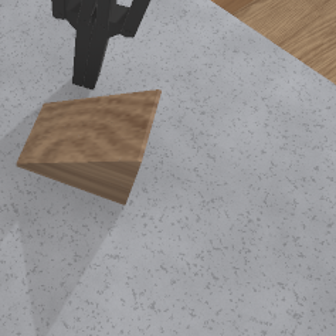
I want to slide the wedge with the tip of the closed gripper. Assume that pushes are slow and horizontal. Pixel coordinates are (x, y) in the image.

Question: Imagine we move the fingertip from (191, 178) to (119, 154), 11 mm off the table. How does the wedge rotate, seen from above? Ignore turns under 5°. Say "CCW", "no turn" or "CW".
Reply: no turn
